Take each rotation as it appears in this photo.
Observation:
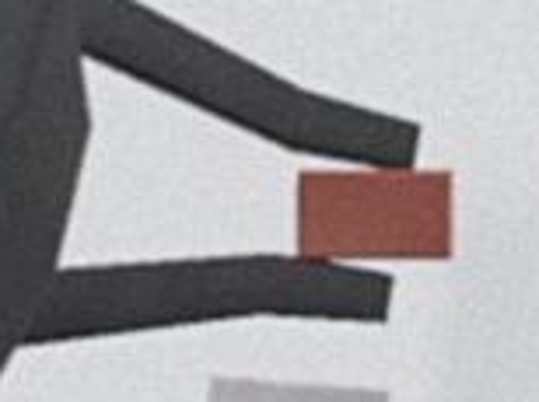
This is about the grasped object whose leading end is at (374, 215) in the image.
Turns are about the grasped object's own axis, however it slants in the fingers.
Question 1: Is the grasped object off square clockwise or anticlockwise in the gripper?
anticlockwise

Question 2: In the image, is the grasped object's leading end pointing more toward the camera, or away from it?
toward

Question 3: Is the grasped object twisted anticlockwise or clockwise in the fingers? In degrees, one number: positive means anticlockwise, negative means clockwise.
10.0
